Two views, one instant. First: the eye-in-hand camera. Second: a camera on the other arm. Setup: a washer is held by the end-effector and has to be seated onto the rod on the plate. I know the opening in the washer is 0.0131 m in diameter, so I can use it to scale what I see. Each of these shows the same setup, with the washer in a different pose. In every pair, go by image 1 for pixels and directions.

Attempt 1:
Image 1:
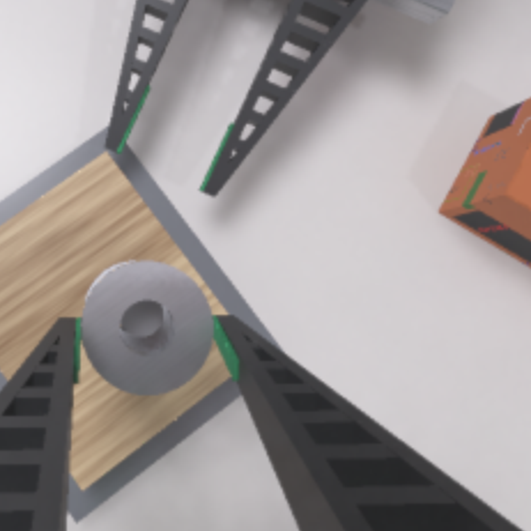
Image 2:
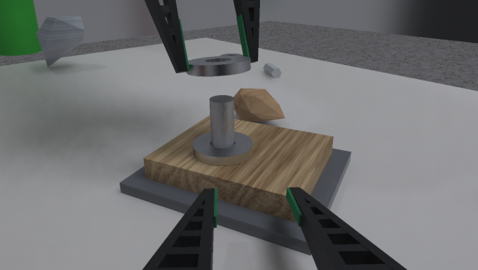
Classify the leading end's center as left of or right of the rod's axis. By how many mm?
0.1 mm right

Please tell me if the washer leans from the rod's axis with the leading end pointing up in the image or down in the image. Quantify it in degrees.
5 degrees up

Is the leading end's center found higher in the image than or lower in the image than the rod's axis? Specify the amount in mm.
2.5 mm lower

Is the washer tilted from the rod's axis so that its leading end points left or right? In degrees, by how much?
0 degrees
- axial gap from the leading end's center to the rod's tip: 13.7 mm

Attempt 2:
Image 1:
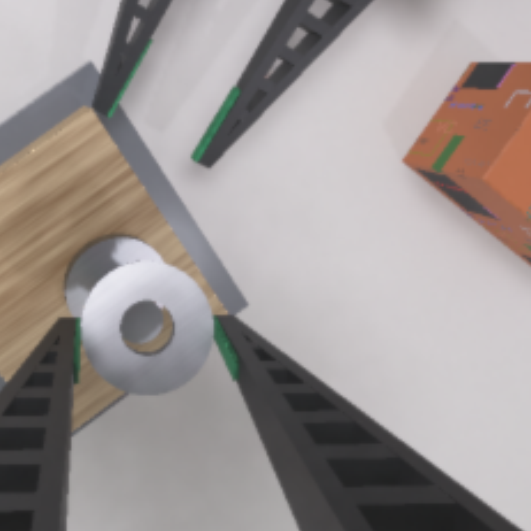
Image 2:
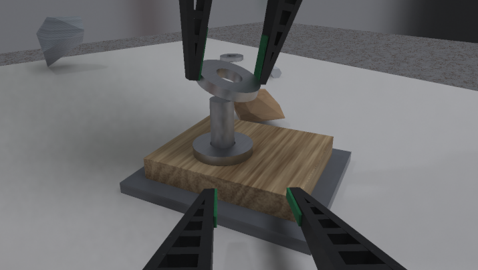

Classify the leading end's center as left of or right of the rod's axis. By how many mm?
1.2 mm left

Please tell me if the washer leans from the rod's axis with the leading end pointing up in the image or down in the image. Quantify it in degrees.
17 degrees down

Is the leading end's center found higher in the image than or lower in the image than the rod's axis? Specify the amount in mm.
2.8 mm higher

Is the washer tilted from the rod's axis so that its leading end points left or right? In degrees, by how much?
11 degrees right
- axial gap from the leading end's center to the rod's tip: 7.8 mm

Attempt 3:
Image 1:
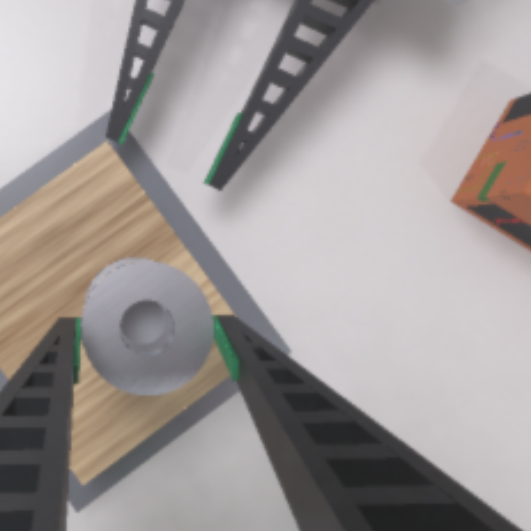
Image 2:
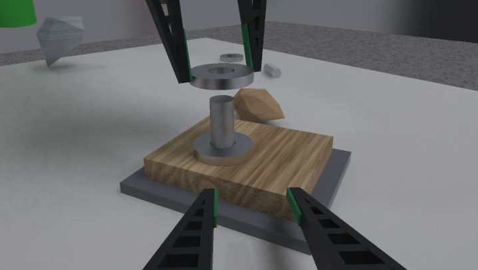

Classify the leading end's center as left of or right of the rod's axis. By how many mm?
0.0 mm

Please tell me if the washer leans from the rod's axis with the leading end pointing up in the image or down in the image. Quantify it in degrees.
0 degrees

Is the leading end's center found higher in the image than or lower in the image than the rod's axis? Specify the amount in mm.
0.0 mm

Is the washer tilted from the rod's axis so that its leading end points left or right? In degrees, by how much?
0 degrees
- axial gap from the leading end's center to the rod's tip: 9.2 mm

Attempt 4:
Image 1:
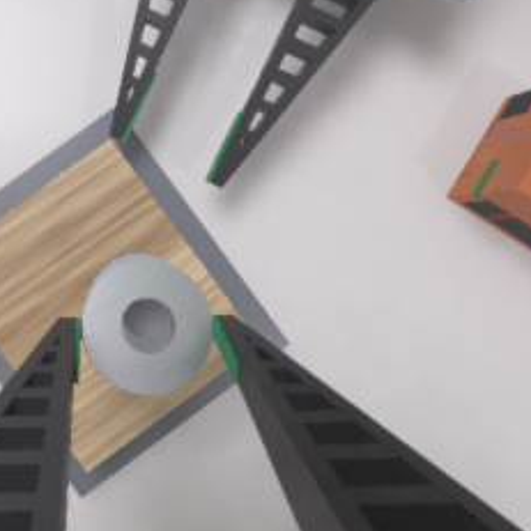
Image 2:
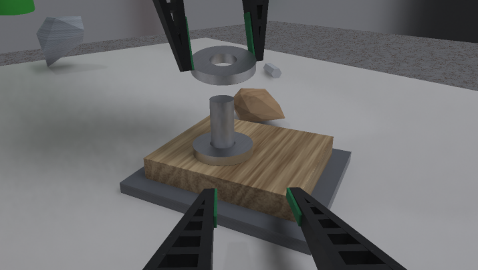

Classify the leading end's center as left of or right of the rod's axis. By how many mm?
1.5 mm left

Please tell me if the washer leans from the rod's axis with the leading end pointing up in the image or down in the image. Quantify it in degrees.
13 degrees down

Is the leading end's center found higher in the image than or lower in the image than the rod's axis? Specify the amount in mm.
0.6 mm lower

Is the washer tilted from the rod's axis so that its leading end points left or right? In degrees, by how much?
6 degrees left
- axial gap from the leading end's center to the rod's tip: 14.6 mm
